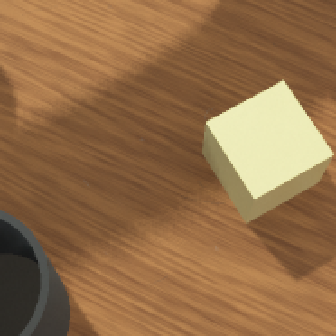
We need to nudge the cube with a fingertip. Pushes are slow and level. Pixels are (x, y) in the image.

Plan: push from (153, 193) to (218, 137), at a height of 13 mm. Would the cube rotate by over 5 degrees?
Yes.
